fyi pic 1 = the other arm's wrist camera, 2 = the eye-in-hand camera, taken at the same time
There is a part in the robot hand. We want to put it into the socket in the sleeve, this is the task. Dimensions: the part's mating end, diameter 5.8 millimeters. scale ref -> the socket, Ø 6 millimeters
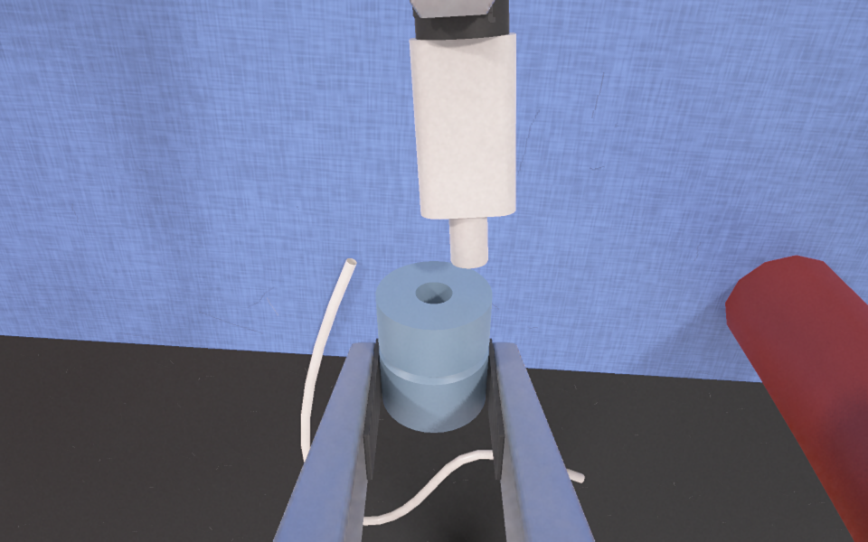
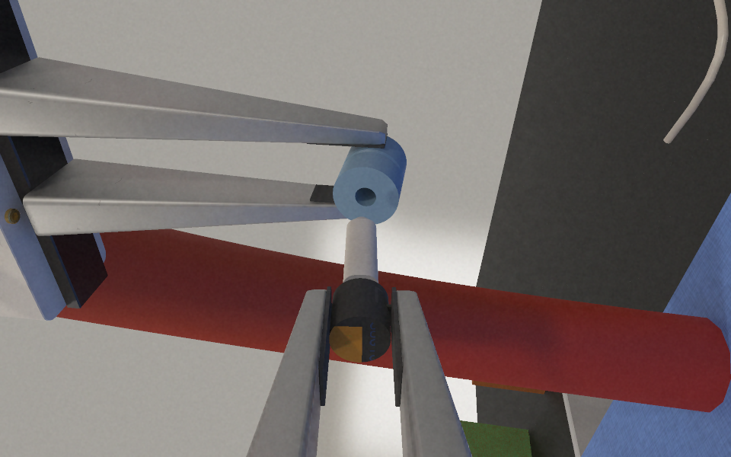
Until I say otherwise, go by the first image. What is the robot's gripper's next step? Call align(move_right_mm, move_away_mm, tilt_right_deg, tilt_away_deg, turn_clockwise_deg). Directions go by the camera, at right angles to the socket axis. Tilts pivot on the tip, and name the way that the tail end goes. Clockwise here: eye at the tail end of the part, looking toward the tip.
align(-5.5, -0.1, 3, -9, 0)
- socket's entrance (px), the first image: (434, 292)
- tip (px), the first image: (469, 261)
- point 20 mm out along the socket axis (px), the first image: (434, 178)
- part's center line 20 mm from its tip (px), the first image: (465, 131)
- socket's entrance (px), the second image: (365, 197)
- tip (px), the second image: (361, 225)
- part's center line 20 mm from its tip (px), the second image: (360, 267)
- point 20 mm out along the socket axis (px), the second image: (352, 237)
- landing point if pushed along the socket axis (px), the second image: (365, 213)
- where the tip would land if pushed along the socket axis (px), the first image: (468, 292)
